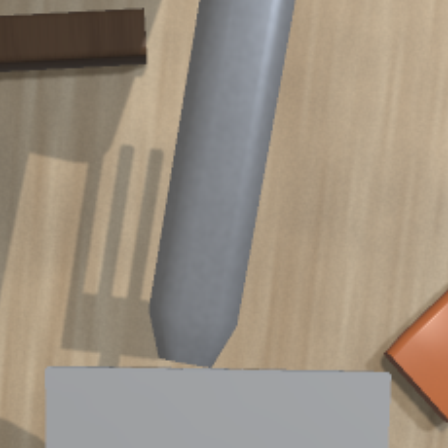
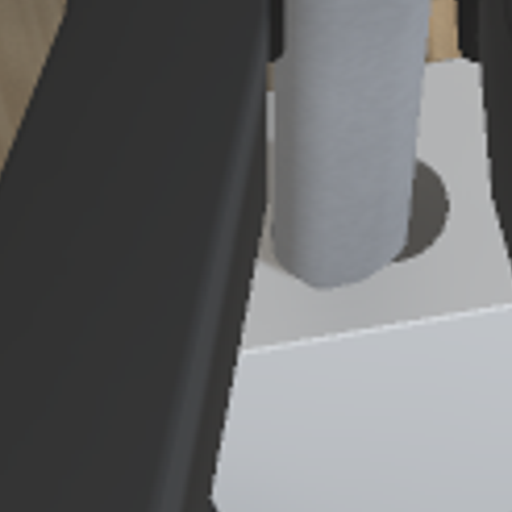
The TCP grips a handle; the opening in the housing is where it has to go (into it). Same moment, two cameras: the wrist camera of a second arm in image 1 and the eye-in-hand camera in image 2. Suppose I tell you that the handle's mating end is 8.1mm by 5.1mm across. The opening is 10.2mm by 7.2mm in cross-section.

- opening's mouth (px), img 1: (206, 368)
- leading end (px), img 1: (185, 363)
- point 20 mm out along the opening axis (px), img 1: (209, 139)
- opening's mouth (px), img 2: (365, 212)
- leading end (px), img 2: (338, 262)
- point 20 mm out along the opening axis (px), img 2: (316, 59)
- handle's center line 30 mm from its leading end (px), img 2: (351, 29)
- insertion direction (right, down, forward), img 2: [0.14, 0.52, 0.85]
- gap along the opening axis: 0.0005 m
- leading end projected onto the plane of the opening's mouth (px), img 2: (339, 266)
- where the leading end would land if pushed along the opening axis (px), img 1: (185, 368)
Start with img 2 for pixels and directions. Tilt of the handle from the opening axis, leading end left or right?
left
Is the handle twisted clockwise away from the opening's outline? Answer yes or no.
No
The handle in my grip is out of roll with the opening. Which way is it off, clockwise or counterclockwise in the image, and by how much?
Counterclockwise, by 7°.
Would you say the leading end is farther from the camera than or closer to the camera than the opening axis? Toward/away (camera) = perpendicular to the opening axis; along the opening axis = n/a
closer
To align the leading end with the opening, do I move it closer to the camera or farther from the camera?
farther
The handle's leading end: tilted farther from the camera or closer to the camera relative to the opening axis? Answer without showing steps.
farther
